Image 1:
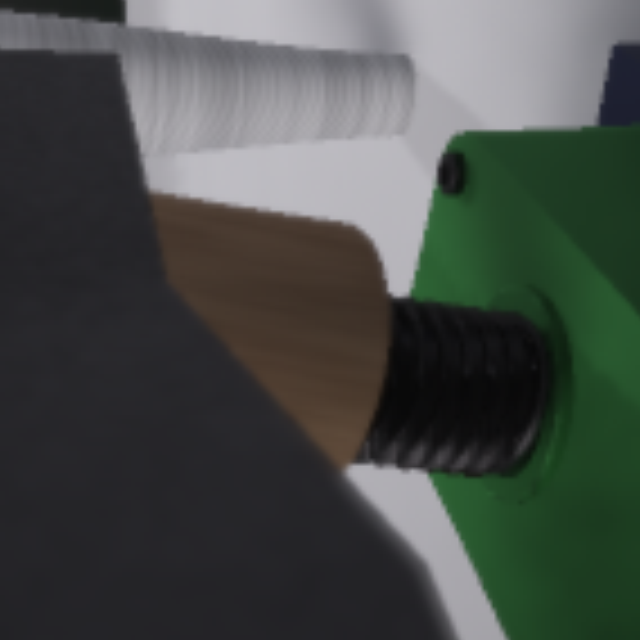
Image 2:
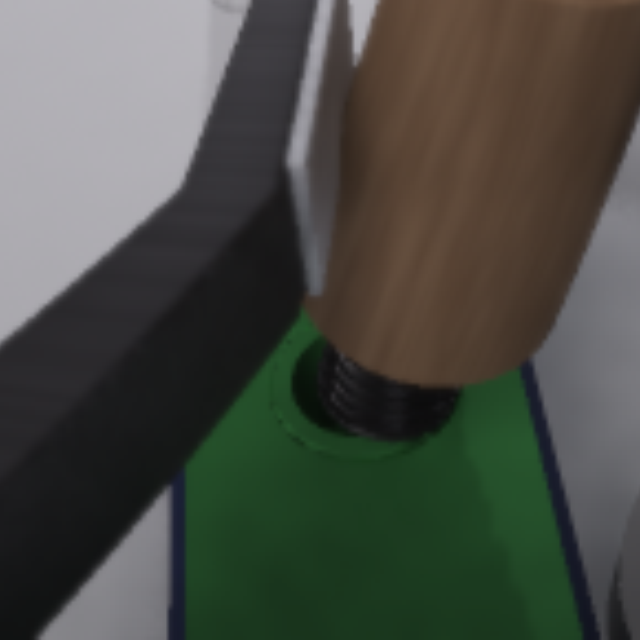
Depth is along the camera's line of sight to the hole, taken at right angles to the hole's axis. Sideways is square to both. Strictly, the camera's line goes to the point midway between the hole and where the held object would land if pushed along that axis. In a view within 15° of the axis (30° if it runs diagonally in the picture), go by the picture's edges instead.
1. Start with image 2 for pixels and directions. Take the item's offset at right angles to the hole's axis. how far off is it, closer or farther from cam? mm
closer, 3.0 mm
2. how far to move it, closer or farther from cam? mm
farther, 3.0 mm
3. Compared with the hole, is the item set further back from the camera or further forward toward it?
Further forward
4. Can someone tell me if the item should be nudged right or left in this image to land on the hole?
It should be nudged left.
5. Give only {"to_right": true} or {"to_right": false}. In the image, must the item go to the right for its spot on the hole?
{"to_right": false}
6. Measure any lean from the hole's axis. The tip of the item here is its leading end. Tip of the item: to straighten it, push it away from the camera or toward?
Toward
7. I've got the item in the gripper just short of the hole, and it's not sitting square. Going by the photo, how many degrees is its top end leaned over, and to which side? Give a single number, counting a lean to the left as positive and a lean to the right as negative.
-14°
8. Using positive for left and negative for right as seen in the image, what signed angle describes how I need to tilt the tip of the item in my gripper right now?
-14°
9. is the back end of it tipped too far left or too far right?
right
